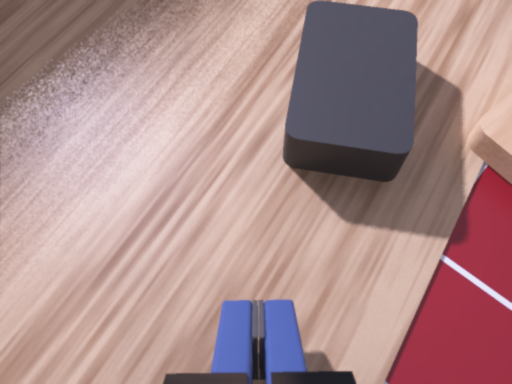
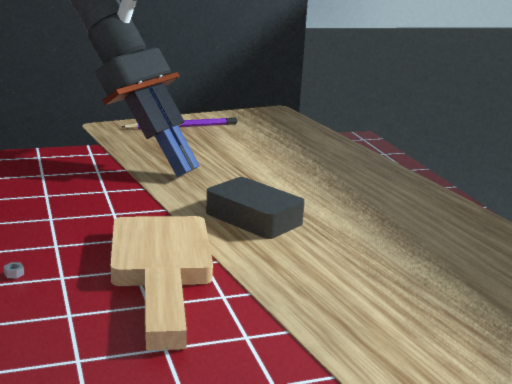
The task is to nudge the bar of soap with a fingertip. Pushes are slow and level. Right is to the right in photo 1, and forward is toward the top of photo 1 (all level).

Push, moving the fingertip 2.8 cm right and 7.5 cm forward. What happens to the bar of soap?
It slides along with almost no turn.

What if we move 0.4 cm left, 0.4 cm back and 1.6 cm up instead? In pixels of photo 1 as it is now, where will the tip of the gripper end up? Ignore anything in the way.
(246, 320)
